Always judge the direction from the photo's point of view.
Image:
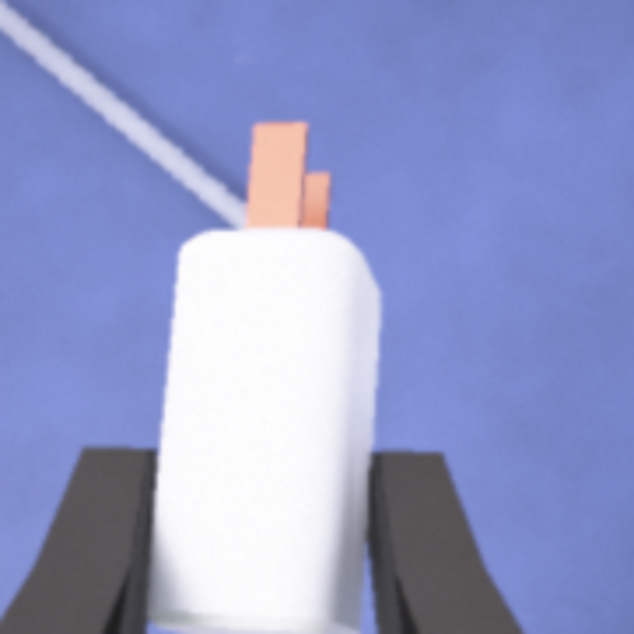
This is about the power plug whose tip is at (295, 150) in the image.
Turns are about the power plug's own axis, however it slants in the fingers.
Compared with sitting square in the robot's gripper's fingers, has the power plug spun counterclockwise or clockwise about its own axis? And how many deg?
16° counterclockwise

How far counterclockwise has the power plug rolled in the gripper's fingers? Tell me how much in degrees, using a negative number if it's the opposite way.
+16
